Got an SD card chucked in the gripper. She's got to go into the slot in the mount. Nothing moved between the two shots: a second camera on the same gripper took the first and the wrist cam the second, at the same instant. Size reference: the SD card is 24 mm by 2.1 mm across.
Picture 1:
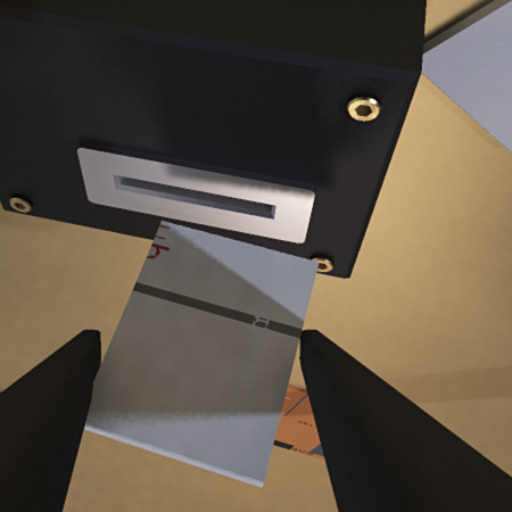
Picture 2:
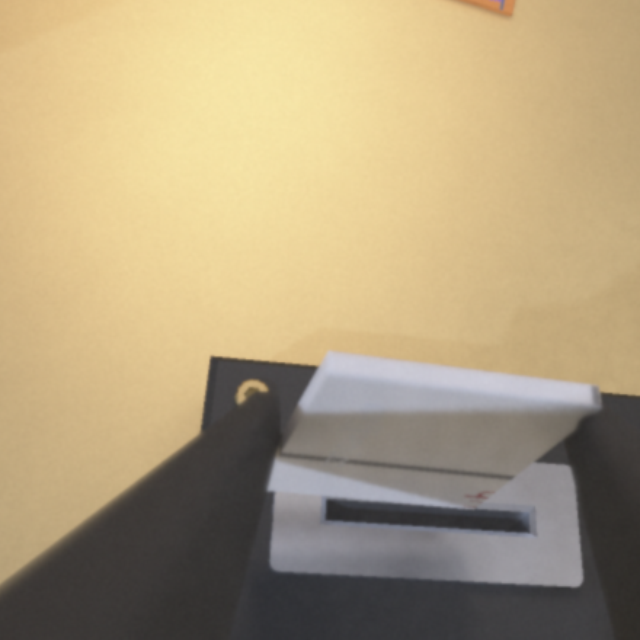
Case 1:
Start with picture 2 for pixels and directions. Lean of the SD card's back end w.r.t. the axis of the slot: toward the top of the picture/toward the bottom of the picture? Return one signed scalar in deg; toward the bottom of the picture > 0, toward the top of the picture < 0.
0
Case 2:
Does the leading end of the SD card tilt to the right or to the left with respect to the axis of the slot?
left
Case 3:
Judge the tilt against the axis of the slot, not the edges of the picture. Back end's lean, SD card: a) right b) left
a
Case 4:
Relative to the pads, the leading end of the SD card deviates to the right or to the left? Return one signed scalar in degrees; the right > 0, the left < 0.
-18
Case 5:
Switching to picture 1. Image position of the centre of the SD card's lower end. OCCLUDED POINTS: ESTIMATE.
(238, 243)
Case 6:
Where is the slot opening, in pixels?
(193, 197)
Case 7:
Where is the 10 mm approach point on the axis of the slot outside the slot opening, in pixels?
(177, 250)
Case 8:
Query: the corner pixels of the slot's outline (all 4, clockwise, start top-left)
(117, 177), (271, 207), (270, 216), (119, 187)
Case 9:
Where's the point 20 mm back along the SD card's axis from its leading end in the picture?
(197, 366)
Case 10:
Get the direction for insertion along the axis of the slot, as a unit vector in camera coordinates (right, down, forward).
[0.23, -0.79, 0.57]
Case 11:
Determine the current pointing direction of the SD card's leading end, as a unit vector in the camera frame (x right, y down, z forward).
[0.30, -0.77, 0.56]
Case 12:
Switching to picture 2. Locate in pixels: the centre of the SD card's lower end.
(369, 490)
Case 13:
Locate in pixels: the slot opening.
(431, 514)
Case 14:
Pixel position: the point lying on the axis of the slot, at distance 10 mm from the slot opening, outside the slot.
(453, 489)
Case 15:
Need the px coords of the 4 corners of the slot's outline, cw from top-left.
(327, 496), (530, 510), (532, 532), (325, 519)
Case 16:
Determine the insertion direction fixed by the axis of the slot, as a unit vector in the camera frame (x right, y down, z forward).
[-0.23, 0.53, 0.81]
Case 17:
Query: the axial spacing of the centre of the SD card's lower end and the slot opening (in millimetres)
6.7 mm
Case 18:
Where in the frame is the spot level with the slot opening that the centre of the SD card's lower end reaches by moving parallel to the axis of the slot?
(358, 508)
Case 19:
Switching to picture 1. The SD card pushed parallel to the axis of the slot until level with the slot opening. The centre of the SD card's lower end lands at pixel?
(247, 208)
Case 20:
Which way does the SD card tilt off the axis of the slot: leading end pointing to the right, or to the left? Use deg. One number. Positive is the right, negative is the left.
+4
